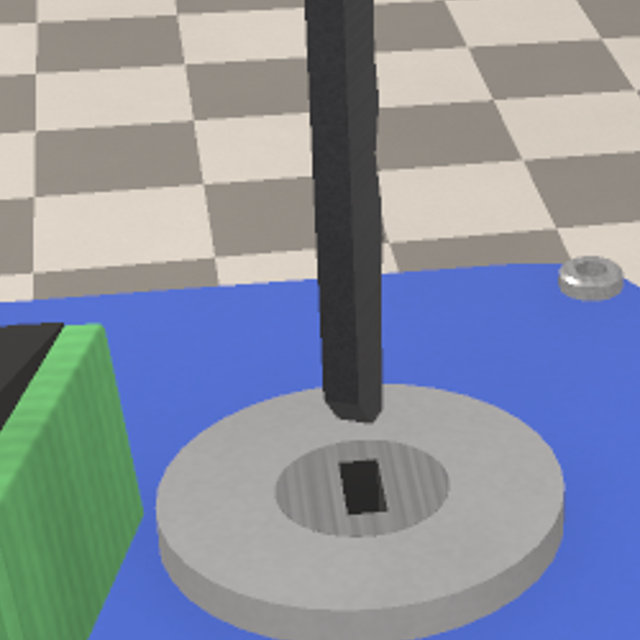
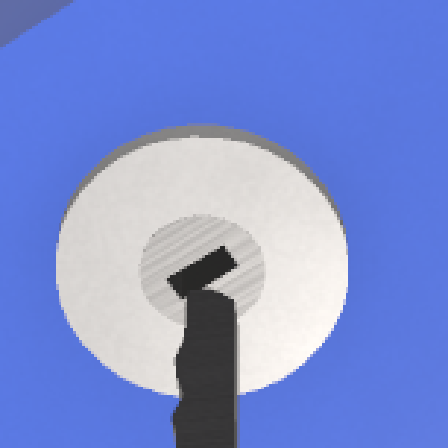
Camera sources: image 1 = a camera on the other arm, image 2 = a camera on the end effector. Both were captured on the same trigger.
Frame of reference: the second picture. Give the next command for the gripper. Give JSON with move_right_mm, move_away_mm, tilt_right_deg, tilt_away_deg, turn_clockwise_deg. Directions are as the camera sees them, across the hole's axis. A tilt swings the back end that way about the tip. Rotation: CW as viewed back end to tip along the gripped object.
{"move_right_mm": 0.0, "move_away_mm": 0.1, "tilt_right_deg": 0, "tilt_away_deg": 0, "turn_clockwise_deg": -27}
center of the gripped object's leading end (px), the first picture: (360, 414)
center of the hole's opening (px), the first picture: (362, 486)
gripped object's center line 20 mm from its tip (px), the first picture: (350, 163)
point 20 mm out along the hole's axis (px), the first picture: (353, 246)
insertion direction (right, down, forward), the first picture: [-0.04, 0.88, 0.47]
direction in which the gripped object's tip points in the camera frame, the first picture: [-0.04, 0.88, 0.47]
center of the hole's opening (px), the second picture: (202, 272)
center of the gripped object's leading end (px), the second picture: (201, 300)
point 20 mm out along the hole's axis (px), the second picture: (199, 369)
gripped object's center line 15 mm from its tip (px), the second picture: (199, 376)
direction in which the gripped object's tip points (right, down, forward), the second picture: [-0.04, -0.48, 0.87]
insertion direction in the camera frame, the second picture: [-0.04, -0.48, 0.87]
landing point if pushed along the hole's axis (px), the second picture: (202, 272)
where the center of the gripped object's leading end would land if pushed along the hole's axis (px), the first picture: (363, 487)
